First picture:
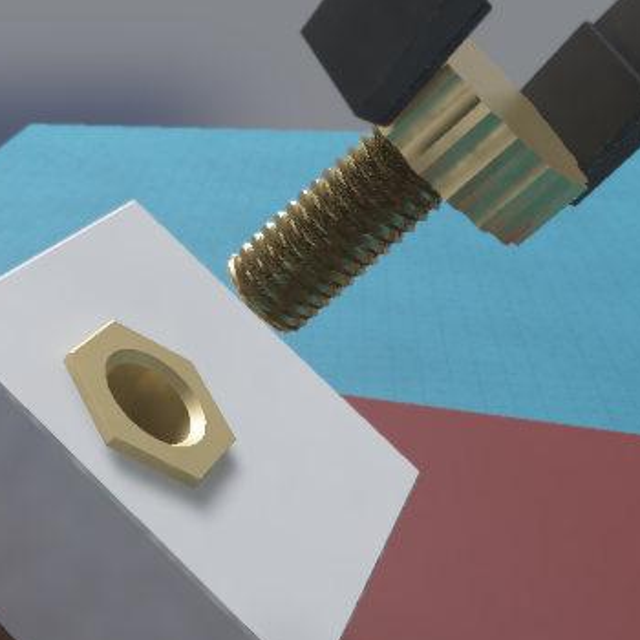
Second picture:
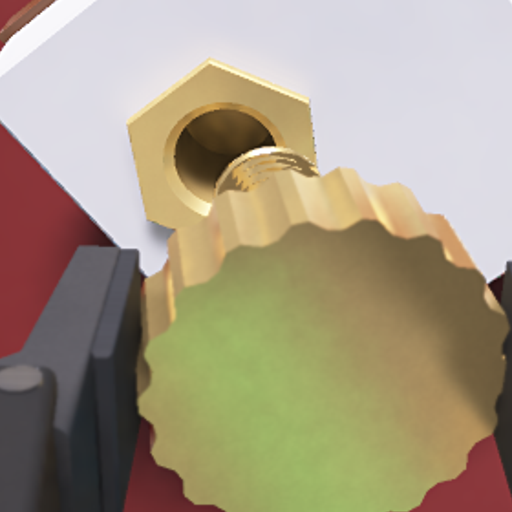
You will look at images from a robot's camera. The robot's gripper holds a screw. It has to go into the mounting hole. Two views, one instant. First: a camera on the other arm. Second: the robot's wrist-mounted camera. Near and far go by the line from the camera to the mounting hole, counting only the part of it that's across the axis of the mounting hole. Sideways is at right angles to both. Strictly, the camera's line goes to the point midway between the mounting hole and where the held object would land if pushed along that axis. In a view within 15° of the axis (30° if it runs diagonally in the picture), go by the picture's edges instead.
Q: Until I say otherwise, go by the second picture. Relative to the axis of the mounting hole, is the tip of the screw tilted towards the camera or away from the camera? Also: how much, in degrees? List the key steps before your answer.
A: Tip at [270, 198]
50 mm back along its center line: [318, 350]
If it were straight, that would be at [276, 346]
The difference has a component of 4.4 px away from the camera
At about 6.44 px/mm, that's 4.4 / 6.44 = 0.7 mm
Its tail end leans asin(0.7 / 50) = 1° that way, so its tip points towards the camera
Final answer: Towards, 1°

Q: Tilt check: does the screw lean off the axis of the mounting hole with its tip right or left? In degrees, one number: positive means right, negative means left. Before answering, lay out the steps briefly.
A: Tip at [270, 198]
50 mm back along its center line: [318, 350]
If it were straight, that would be at [276, 346]
The difference has a component of 42.8 px right
At about 7.5 px/mm, that's 42.8 / 7.5 = 5.7 mm
Its tail end leans asin(5.7 / 50) = 7° that way, so its tip points left
Final answer: -7

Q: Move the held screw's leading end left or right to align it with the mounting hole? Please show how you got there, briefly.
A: Tip at [270, 198], mounting hole at [226, 162]
Gap along the axis ≈ 27.5 mm
Pushed straight in, it lands at [268, 141]
Its miss has a component of 41.7 px right
Scale that way ≈ 5.17 px/mm
Offset = 41.7 / 5.17 = 8.1 mm
Final answer: Left

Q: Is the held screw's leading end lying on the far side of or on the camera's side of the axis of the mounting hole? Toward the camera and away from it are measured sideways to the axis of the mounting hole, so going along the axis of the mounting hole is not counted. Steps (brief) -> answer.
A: The second picture: tip at [270, 198], mounting hole at [226, 162]
The first picture: tip at [261, 296], mounting hole at [155, 396]
Let g be the gap along the axis, d the offset away from the second picture's camera, and s the offset to the right in the second picture
s ≈ 8.1 mm
In the second picture it looks 5.5 mm out along the axis: 0.36 g + 0.93 d - 0.05 s = 5.5
In the first picture it looks 28.1 mm out along the axis: 0.85 g - 0.35 d + 0.4 s = 28.1
Solving: g = 27.5 mm, d = -4.3 mm
Final answer: Camera's side
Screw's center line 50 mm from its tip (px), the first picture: [454, 123]
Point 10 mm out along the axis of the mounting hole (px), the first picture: [185, 364]
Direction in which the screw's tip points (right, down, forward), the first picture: [-0.67, 0.64, 0.36]
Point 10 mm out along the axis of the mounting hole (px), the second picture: [225, 182]
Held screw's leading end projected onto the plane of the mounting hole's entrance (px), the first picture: [178, 385]

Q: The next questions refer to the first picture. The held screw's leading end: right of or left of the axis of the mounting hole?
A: Right
